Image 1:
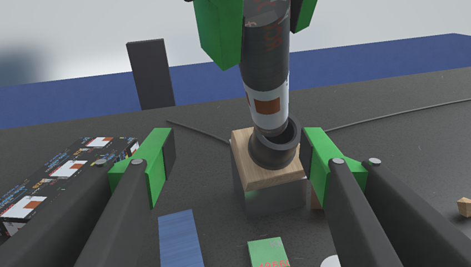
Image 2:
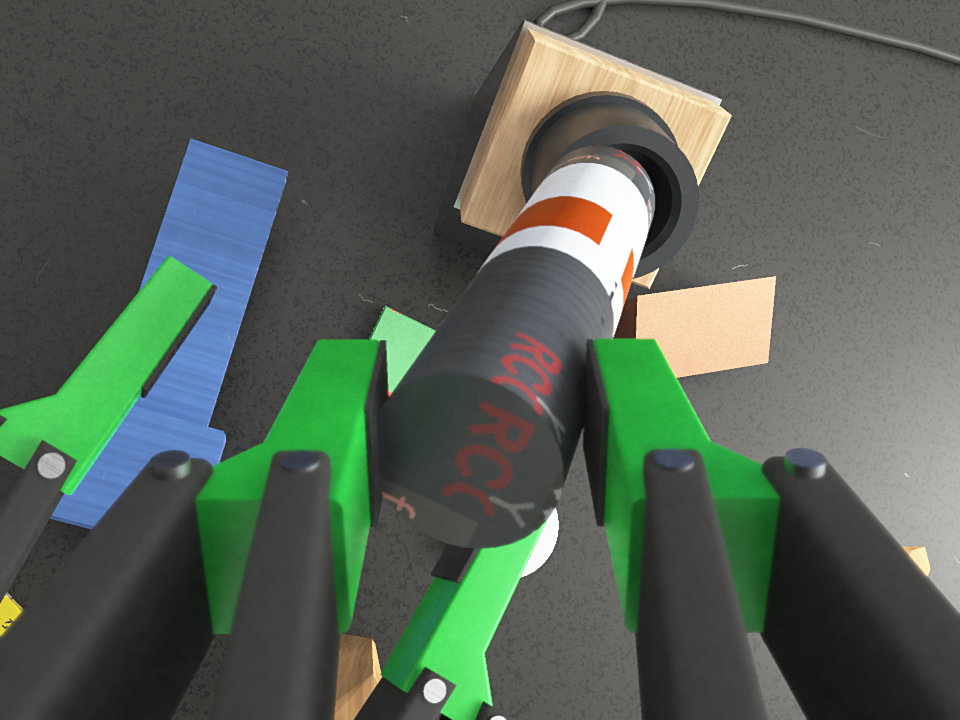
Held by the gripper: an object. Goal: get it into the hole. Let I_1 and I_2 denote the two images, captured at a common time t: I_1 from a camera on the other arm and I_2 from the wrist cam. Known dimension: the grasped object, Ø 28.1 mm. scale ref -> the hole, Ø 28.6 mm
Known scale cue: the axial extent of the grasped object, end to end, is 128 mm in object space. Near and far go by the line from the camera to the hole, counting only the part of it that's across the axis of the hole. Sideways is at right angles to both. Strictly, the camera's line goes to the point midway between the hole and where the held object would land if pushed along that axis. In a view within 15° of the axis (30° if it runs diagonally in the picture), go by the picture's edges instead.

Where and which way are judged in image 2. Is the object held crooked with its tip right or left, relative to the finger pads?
right

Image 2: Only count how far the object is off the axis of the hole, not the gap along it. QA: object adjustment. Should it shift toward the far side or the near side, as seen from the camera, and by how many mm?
Far side, 7.9 mm

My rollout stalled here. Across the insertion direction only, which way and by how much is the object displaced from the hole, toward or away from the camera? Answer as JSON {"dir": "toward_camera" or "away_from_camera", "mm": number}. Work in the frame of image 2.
{"dir": "toward_camera", "mm": 7.9}

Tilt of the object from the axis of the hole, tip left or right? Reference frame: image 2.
right
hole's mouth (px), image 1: (278, 128)
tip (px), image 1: (270, 120)
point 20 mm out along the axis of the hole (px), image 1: (283, 115)
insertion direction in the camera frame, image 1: [-0.07, 0.52, 0.85]
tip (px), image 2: (597, 202)
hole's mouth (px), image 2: (619, 205)
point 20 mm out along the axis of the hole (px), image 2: (632, 229)
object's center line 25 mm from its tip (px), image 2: (581, 233)
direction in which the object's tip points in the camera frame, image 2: [0.24, -0.42, 0.88]
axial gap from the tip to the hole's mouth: 12.5 mm
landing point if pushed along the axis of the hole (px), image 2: (590, 188)
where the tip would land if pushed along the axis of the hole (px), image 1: (268, 129)
